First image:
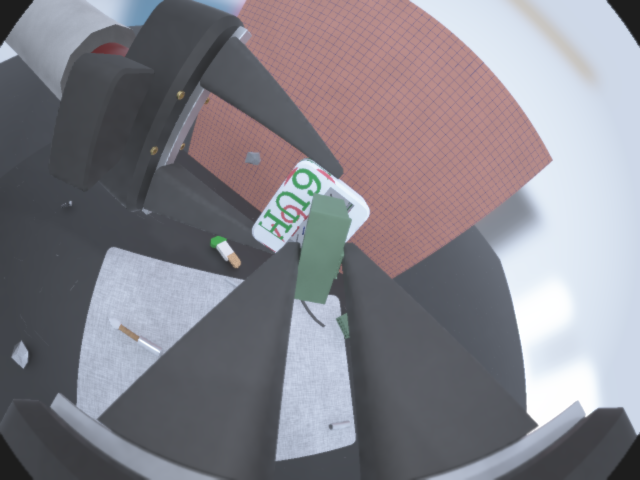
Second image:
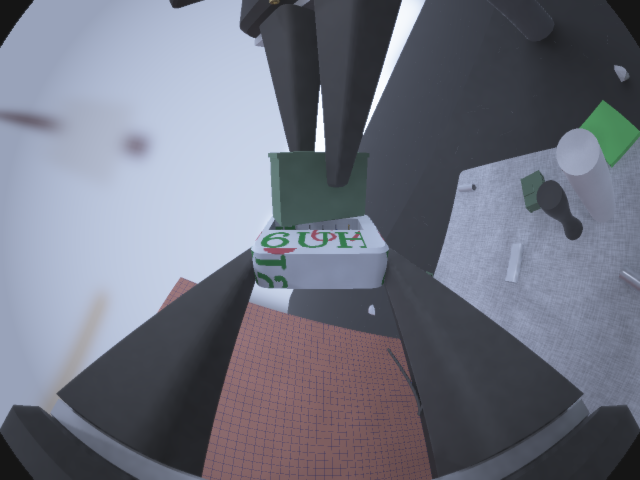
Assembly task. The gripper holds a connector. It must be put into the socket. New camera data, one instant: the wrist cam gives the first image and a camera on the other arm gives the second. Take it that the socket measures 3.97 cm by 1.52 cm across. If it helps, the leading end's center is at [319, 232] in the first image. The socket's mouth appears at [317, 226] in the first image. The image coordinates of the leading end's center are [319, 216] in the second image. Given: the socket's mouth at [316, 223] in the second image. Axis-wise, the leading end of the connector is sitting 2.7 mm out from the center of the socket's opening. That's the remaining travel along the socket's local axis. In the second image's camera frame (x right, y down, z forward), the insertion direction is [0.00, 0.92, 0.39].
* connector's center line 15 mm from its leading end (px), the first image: [319, 246]
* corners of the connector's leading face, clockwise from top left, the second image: [272, 217], [348, 208], [364, 216], [281, 227]
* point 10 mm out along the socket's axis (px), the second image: [315, 201]
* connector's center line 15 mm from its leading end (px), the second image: [319, 183]
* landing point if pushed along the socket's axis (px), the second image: [319, 222]
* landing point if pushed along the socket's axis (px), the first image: [319, 230]
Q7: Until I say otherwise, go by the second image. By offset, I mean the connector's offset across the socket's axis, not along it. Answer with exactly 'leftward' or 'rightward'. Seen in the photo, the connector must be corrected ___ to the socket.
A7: leftward
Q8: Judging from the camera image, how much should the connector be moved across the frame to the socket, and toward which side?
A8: 1.5 mm toward the left
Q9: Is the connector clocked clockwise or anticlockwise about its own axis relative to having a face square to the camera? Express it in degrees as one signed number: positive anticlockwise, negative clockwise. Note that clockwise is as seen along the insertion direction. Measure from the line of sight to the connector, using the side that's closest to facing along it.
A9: 24
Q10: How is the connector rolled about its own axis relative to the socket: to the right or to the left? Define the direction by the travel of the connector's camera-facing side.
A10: right
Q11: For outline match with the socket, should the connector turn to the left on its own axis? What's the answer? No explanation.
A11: yes
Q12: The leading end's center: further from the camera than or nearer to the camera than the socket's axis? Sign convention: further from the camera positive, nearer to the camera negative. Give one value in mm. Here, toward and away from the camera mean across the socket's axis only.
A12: 2.2
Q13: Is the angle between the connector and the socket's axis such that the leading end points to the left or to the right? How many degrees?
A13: 0°
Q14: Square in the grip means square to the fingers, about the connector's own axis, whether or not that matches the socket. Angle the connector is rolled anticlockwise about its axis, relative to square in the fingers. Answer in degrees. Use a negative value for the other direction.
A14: -13
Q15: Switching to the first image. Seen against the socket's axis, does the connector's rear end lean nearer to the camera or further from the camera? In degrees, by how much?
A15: 0°
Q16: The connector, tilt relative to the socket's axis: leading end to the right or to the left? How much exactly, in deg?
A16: 0°
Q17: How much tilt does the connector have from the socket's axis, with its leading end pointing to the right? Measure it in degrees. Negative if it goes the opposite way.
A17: 0
